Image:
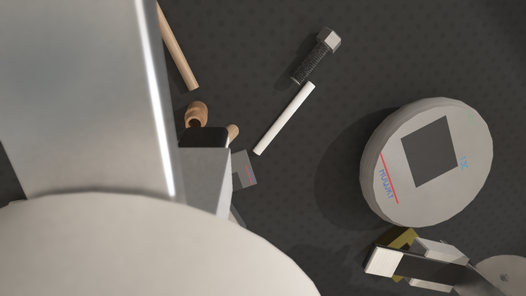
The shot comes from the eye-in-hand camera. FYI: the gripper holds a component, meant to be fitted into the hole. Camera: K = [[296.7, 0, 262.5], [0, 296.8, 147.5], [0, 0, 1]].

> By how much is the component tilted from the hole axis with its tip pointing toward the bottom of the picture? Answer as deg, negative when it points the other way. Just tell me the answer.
-0.2

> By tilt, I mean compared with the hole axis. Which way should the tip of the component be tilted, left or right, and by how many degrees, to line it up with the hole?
Left, 19.6 degrees

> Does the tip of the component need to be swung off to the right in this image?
No.

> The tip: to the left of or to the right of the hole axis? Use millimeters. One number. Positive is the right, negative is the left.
23

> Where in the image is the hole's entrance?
[194, 124]

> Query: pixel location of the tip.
[232, 130]

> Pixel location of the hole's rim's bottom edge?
[195, 131]

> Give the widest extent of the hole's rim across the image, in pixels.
13 px

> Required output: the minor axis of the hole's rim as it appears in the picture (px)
12 px

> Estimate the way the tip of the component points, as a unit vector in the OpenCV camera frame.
[0.18, -0.32, 0.93]

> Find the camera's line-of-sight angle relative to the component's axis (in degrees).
22.3 deg

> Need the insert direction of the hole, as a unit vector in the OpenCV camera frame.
[-0.16, -0.32, 0.93]

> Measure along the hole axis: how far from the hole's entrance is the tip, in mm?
Hard to tell when looking along the axis: roughly 5 to 25 mm. A look from the side would help.

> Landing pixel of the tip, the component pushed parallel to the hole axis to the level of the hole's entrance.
[231, 124]

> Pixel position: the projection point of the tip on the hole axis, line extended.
[193, 130]
